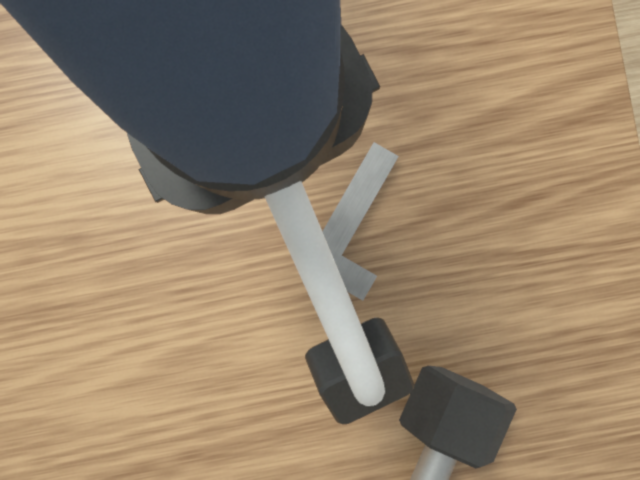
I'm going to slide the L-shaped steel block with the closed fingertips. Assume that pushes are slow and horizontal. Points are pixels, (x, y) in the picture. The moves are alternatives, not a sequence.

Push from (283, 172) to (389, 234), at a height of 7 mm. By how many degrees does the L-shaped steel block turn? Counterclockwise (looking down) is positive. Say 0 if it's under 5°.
-46

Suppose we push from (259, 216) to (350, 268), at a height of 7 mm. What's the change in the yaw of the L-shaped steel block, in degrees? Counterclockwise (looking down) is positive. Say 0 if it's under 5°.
35

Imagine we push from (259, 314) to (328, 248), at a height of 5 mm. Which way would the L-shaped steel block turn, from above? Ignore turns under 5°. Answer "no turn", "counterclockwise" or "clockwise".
no turn

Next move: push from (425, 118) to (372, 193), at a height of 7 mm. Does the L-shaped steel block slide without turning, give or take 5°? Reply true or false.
true

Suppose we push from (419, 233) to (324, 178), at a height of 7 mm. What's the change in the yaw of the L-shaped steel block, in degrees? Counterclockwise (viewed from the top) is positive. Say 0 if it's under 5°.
45

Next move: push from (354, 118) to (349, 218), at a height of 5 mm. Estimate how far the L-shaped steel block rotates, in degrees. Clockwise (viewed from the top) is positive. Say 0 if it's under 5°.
24

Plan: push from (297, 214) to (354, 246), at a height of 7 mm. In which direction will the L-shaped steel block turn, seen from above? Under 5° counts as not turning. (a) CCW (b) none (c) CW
a

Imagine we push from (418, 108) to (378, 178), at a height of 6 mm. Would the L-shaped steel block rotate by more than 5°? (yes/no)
no

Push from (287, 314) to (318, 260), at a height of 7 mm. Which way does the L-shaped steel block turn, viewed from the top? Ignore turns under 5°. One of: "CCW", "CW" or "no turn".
no turn
